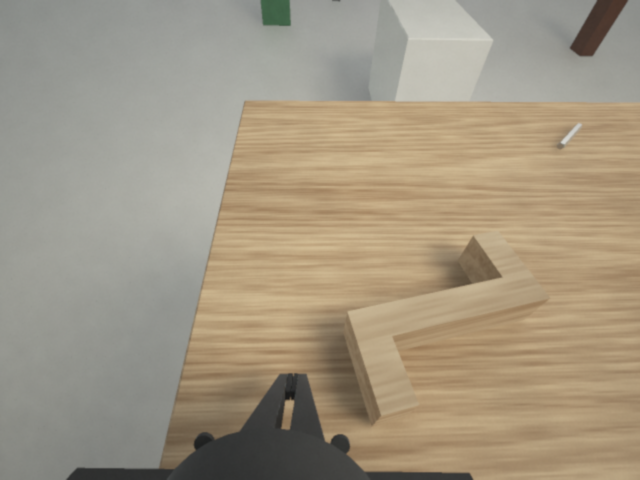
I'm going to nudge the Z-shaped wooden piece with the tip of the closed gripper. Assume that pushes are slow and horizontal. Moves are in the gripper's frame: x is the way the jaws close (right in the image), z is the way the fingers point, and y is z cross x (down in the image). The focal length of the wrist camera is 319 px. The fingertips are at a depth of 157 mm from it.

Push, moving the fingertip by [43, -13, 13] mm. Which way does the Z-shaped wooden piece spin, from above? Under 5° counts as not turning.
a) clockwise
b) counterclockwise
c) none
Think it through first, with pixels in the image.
The push goes from [293, 377] to [377, 341].
In the image, it goes mostly right.
The center of mass is at [442, 316]. Projected to the push's height, it's at [448, 308].
The push's line passes through the center of mass.
Pushing right, through the center of mass, slides it with almost no turn.
Answer: c

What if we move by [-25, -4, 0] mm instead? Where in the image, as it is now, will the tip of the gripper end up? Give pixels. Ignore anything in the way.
[241, 368]

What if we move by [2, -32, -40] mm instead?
[292, 346]

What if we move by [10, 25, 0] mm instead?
[313, 425]

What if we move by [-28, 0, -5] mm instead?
[233, 381]

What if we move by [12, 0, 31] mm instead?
[317, 351]
